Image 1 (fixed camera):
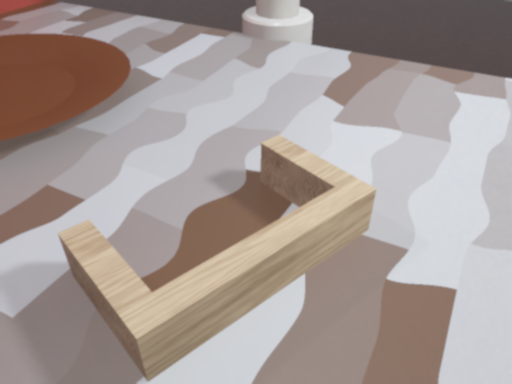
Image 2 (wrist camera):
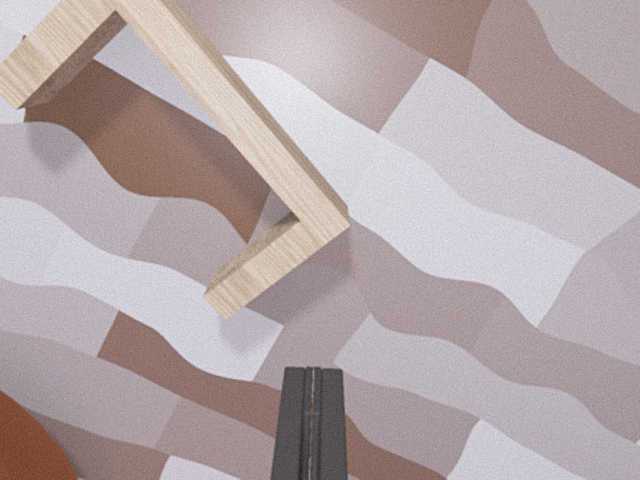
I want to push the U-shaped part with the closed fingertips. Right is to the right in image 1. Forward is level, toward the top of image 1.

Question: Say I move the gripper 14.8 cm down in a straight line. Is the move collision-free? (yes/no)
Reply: no
